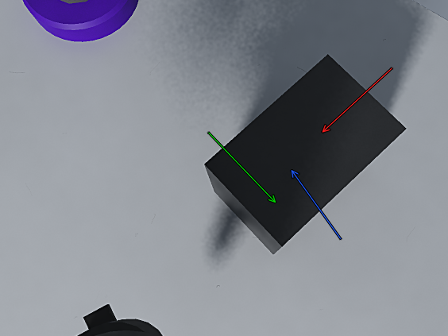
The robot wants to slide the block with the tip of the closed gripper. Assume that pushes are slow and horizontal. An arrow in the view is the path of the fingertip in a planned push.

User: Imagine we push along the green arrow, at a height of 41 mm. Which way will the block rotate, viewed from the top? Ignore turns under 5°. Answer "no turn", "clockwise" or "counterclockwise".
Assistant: counterclockwise
